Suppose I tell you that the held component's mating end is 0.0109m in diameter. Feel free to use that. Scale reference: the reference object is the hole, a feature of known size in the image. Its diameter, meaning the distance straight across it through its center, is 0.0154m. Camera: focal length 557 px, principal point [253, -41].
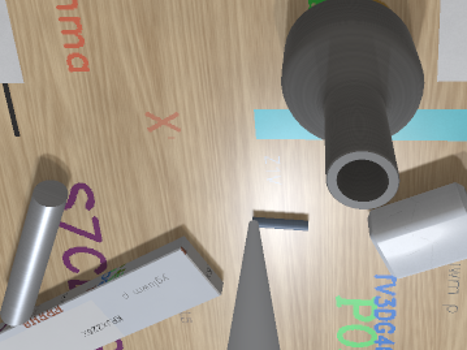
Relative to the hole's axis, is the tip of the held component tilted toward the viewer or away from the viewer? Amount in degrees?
0 deg

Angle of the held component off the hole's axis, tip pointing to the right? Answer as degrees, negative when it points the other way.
-6

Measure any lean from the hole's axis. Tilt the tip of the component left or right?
Right

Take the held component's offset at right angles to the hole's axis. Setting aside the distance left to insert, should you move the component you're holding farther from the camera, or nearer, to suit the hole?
Farther

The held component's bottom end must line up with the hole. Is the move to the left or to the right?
right
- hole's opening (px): [362, 181]
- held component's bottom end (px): [253, 223]
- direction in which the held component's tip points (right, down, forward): [0.00, -0.32, 0.95]
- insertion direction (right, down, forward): [0.11, -0.32, 0.94]
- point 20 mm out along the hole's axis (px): [368, 233]
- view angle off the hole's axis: 40 deg
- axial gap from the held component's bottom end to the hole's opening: 41.3 mm
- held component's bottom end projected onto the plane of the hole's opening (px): [268, 115]
